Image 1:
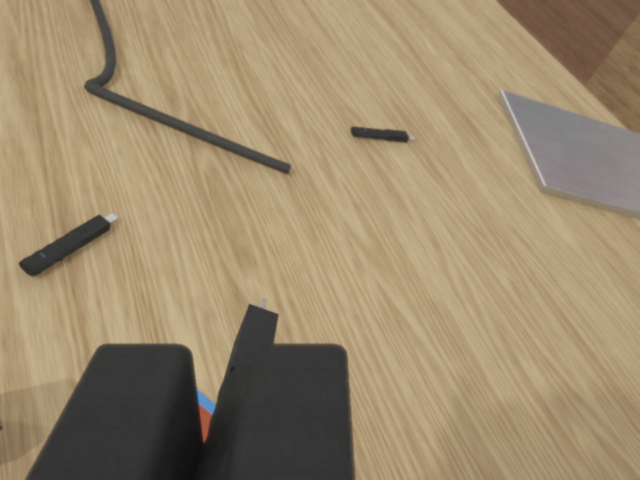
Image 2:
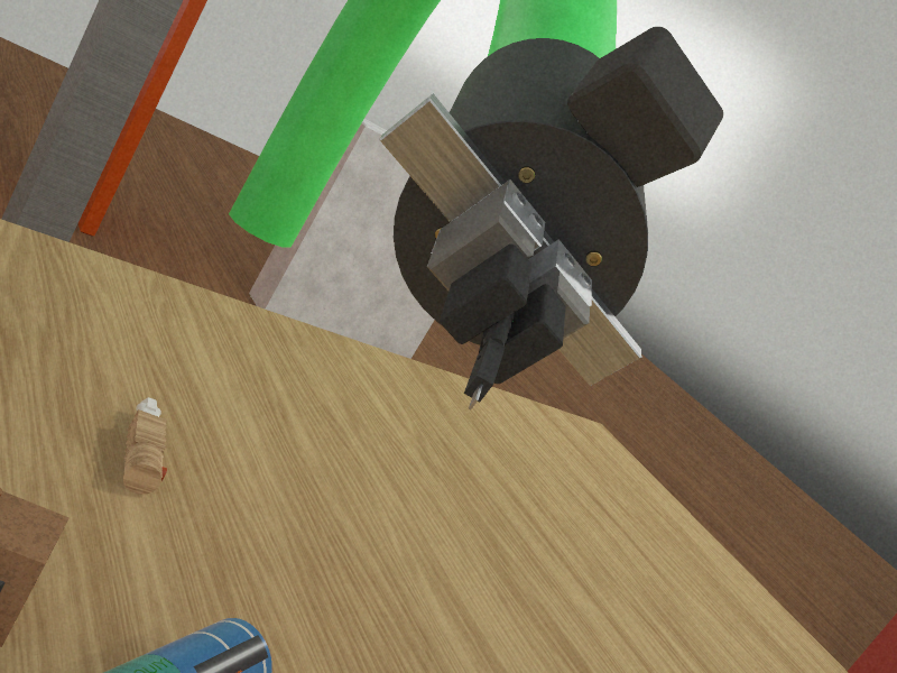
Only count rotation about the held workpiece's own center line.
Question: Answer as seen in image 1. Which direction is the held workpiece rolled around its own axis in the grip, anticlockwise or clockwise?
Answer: clockwise
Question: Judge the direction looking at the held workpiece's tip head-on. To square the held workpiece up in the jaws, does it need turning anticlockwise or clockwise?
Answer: clockwise
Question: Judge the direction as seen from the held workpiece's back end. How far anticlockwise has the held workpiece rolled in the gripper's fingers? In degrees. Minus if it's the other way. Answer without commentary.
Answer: -22
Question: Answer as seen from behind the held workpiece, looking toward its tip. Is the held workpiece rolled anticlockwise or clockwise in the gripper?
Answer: clockwise
